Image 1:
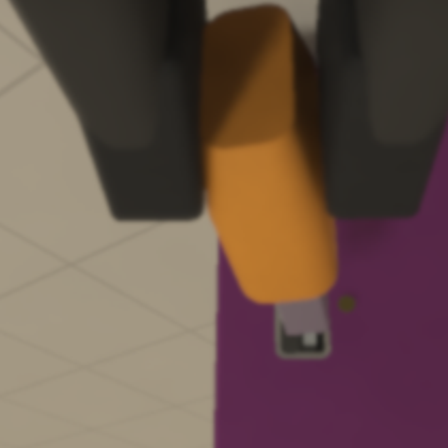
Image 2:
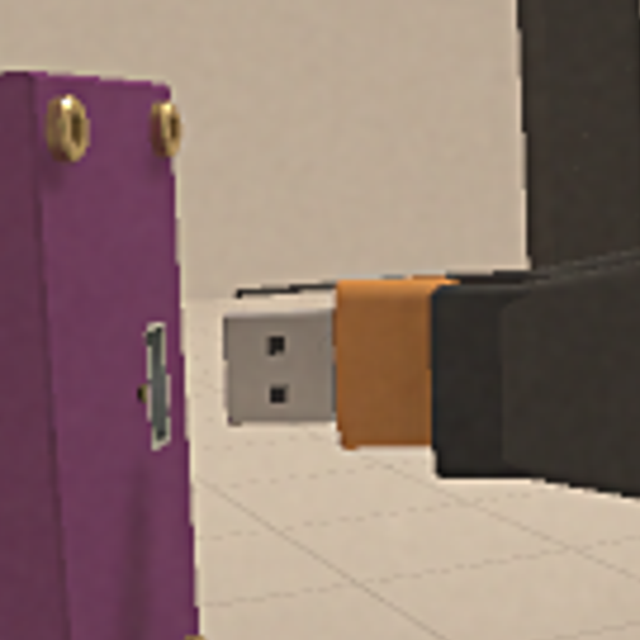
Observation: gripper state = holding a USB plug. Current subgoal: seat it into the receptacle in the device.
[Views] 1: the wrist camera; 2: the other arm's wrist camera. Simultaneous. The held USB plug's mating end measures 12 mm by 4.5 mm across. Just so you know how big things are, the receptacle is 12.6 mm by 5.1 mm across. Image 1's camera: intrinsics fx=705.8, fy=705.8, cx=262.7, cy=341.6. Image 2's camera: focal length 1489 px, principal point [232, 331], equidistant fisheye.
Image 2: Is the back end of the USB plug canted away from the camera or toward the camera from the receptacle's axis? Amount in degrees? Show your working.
If it were straight, the USB plug would be seen about 73° from end-on
It's seen about 84° from end-on
Its back end leans 84 - 73 = 11° away from the camera, so its leading end points toward the camera
Answer: 11° away
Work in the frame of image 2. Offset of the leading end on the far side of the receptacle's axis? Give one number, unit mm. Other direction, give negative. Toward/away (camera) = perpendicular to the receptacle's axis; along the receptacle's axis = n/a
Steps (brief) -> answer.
Image 2: leading end at [226, 368], receptacle at [157, 385]
Image 1: leading end at [306, 284], receptacle at [301, 305]
Let g be the gap along the axis, d the offset away from image 2's camera, and s the offset downward in image 2
s ≈ -1.8 mm
In image 2 it looks 7.5 mm out along the axis: 0.94 g + 0.34 d = 7.5
In image 1 it looks 0.3 mm across the axis (right is positive): -1.0 d + 0.05 s = 0.3
Solving: g = 8.1 mm, d = -0.4 mm
Answer: -0.4
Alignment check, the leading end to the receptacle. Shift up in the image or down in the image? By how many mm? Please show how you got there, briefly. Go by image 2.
Leading end at [226, 368], receptacle at [157, 385]
Gap along the axis ≈ 8.1 mm
Pushed straight in, it lands at [156, 368]
Its miss has a component of 16.4 px up in the image
Scale that way ≈ 9.05 px/mm
Offset = 16.4 / 9.05 = 1.8 mm
Answer: 1.8 mm down
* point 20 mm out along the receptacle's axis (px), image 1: [309, 201]
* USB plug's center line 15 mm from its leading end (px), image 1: [282, 199]
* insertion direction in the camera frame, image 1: [0.01, 0.43, 0.90]
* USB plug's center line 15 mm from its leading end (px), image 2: [364, 364]
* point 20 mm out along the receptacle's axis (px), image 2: [334, 384]
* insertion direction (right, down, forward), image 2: [-0.96, 0.01, 0.29]
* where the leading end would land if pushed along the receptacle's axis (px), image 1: [303, 319]
